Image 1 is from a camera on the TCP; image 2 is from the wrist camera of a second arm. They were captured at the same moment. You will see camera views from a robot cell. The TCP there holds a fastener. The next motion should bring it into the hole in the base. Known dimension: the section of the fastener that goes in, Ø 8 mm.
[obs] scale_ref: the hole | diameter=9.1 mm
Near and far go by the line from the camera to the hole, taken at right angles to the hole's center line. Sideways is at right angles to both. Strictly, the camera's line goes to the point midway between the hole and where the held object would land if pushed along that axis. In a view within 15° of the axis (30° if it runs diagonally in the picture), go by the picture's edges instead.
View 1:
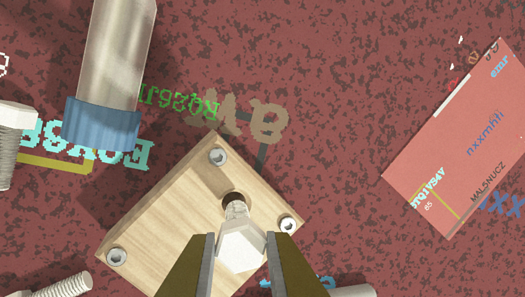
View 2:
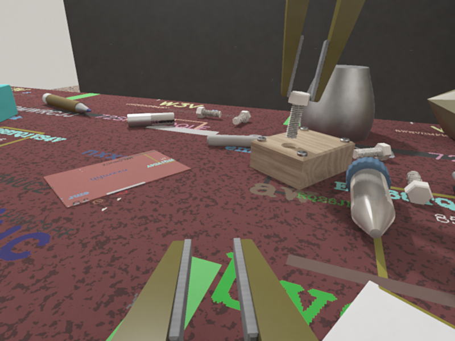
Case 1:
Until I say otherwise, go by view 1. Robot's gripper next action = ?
Swing the fastener's tail end 6 degrees right, pivoting on its tip. Then push it straight in.
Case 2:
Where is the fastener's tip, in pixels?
(236, 210)
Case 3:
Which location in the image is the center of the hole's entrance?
(234, 204)
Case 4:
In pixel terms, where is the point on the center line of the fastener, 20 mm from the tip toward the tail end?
(239, 234)
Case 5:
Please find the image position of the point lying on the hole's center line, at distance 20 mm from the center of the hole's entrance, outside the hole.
(243, 225)
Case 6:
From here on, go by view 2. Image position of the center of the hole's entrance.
(290, 145)
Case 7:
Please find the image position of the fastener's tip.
(291, 137)
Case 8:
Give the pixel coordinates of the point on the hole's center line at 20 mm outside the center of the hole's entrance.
(293, 117)
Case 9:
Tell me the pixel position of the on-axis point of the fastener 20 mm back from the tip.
(297, 108)
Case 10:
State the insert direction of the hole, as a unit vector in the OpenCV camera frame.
[-0.01, 0.92, 0.40]
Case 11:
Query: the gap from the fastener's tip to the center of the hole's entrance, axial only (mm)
6
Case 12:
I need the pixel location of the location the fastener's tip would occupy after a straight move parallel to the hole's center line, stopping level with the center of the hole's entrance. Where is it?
(290, 145)
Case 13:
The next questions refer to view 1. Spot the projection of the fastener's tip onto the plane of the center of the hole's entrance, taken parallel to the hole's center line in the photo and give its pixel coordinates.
(234, 204)
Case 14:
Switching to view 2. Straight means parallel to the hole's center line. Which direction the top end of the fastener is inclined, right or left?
It is inclined to the right.
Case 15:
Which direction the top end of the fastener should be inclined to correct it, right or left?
It should be inclined to the left.
